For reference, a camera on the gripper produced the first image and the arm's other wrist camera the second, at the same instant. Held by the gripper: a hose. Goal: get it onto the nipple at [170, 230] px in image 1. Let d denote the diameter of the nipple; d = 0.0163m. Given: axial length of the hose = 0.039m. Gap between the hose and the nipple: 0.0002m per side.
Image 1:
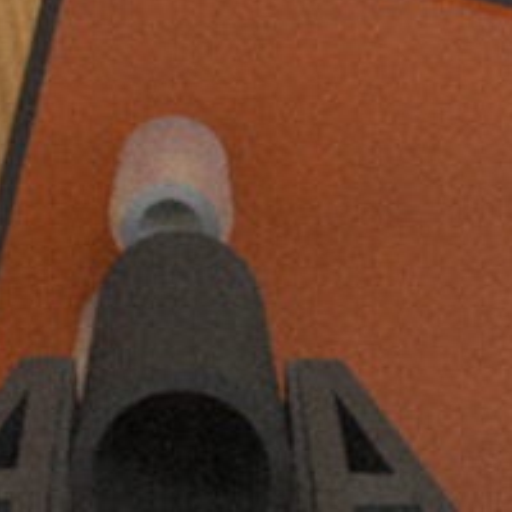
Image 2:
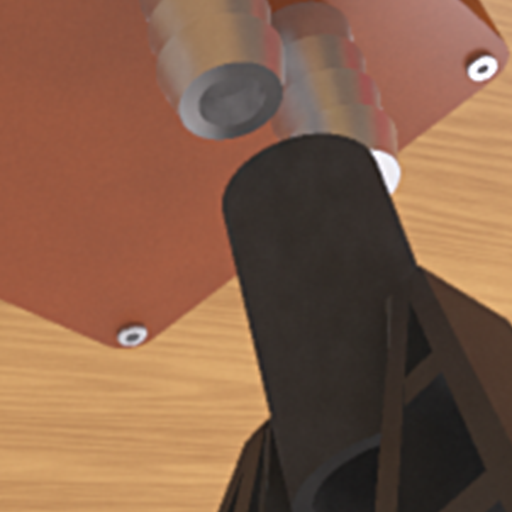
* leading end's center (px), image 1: [179, 311]
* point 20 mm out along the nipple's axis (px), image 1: [167, 289]
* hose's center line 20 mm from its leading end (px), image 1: [180, 386]
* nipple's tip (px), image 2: [354, 184]
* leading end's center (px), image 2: [301, 189]
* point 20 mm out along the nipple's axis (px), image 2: [402, 311]
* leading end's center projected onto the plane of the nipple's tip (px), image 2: [295, 173]
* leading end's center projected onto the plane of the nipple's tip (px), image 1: [179, 302]

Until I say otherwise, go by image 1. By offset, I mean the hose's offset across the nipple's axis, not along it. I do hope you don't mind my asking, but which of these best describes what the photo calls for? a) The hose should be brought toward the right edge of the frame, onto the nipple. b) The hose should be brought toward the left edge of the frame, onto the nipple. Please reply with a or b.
b

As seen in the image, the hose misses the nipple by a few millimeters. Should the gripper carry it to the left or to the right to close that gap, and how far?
To the left, 1.5 mm

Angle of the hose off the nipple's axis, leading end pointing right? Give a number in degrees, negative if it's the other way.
-1

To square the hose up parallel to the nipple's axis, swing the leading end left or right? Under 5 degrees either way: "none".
none

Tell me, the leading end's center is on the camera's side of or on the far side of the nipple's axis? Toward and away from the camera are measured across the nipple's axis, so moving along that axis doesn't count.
far side
